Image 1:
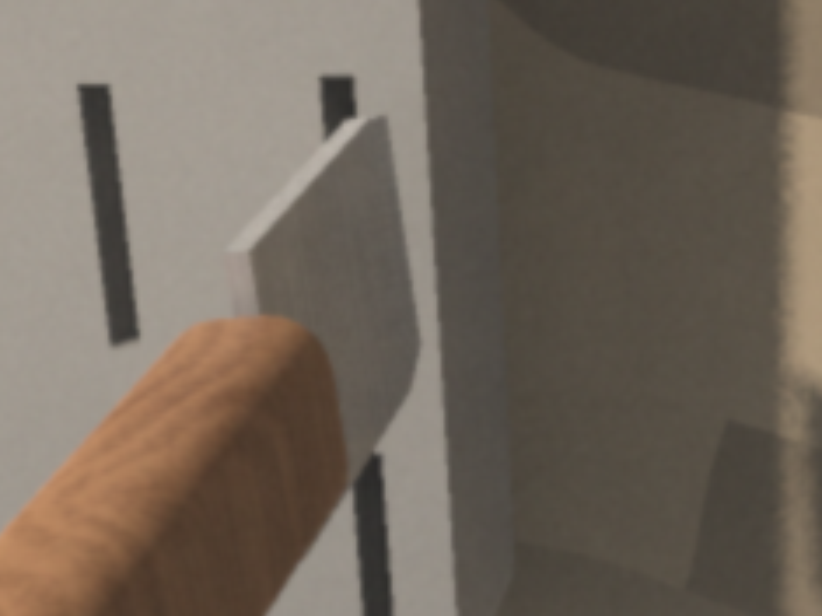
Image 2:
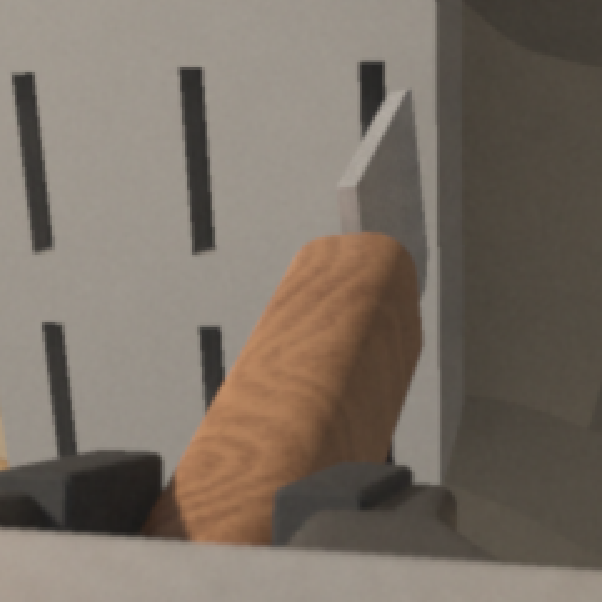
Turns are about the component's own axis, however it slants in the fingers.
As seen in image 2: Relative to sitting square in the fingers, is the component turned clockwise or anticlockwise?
Anticlockwise
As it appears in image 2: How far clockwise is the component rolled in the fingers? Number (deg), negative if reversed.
-5
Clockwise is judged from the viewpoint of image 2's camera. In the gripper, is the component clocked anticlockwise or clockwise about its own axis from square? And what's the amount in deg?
Anticlockwise, 5 degrees
